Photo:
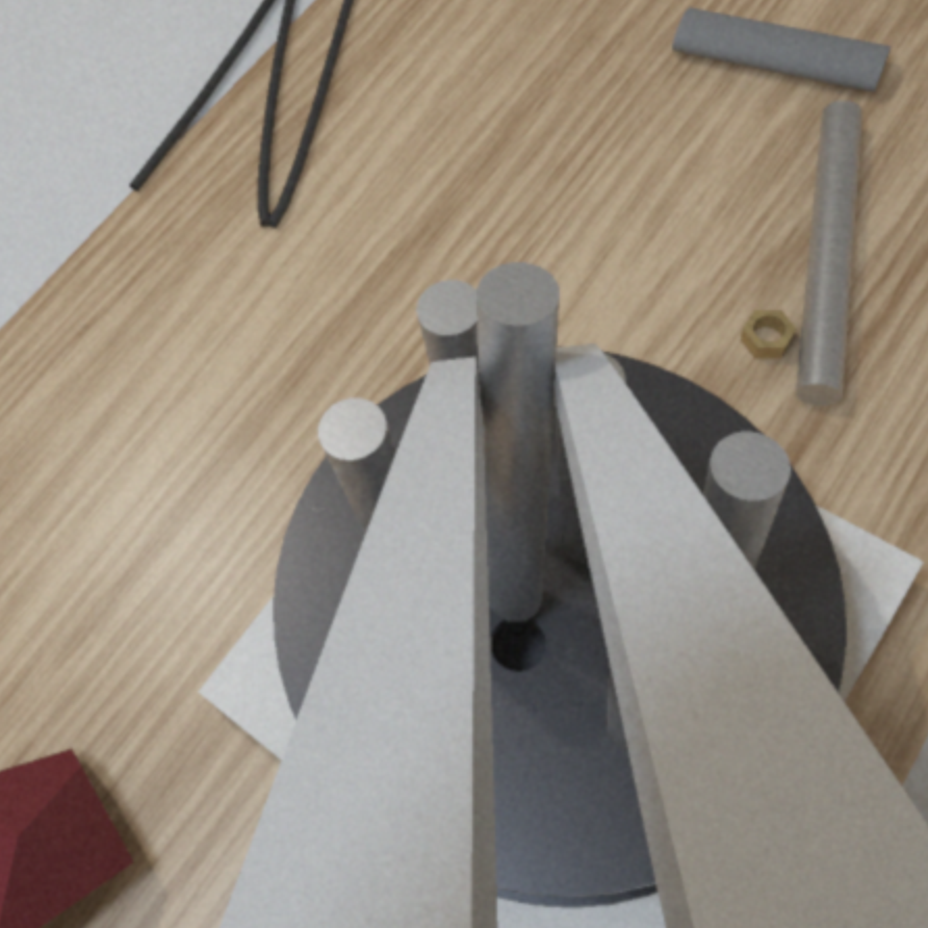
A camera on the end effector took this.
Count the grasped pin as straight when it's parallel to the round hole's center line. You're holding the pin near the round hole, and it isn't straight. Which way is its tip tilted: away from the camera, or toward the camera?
toward
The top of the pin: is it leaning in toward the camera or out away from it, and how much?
Out away from the camera, 5.6 degrees
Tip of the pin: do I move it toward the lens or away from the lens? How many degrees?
Away from the lens, 5.6°
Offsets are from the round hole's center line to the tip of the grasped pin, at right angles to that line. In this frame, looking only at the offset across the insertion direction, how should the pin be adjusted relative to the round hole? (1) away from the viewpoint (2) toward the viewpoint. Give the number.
2
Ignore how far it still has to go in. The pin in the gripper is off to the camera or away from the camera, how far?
Away from the camera, 6.9 mm.
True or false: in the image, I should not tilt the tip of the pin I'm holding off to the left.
True
